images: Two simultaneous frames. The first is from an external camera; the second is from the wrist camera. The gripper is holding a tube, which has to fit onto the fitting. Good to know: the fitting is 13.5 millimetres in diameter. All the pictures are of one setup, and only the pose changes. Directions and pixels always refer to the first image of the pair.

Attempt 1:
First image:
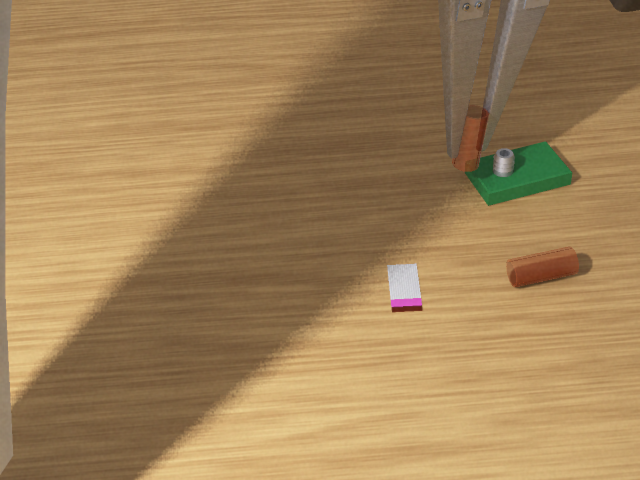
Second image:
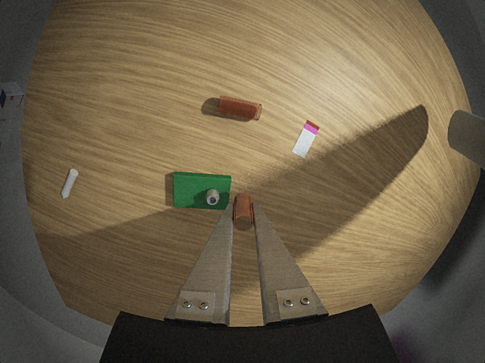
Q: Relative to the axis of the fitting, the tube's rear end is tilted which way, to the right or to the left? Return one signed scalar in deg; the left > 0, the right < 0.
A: -7
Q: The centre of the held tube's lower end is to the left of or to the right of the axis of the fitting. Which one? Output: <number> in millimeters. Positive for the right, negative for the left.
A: -24
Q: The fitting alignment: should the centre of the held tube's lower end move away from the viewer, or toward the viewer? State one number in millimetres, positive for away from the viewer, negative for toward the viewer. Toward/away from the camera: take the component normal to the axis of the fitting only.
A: 16
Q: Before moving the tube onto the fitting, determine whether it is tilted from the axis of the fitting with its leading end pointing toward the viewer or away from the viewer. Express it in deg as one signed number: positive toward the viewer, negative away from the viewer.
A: 5

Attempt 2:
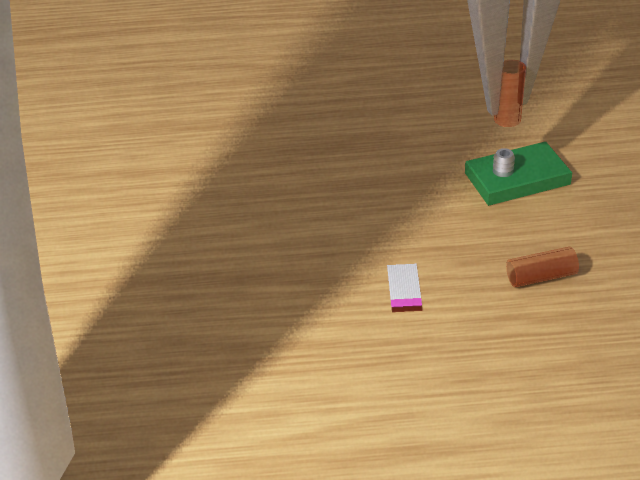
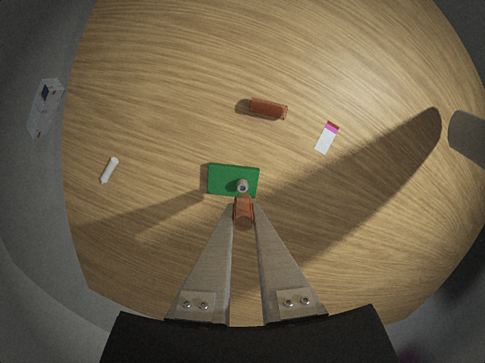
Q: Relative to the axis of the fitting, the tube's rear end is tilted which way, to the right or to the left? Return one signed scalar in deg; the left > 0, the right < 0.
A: 0
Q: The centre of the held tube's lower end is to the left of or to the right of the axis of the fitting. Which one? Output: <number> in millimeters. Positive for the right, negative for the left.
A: 0
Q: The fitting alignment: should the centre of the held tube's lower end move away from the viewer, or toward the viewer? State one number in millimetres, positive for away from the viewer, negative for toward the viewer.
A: 0
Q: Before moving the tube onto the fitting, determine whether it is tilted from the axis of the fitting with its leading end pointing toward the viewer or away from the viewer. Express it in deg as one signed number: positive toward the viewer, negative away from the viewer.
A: 0
